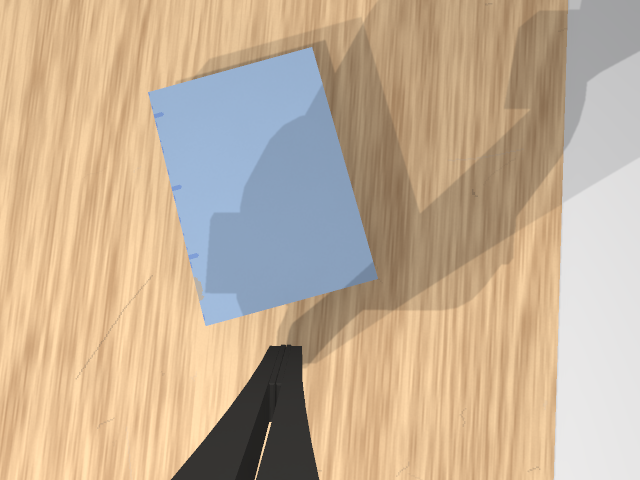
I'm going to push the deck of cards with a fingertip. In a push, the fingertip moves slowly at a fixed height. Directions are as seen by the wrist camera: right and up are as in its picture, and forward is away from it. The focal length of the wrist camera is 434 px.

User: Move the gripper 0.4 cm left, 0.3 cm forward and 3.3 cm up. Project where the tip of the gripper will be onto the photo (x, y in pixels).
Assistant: [274, 265]

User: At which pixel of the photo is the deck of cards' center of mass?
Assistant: [263, 188]

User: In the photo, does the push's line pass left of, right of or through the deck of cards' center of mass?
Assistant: Through it

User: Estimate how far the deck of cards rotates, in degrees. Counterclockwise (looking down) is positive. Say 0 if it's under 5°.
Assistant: 0

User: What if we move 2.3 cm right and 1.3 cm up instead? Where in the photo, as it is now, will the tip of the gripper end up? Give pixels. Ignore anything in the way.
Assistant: [351, 324]

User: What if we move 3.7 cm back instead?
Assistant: [275, 399]

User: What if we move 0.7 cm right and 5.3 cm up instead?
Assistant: [305, 209]

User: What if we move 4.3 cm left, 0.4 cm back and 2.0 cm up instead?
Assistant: [158, 305]
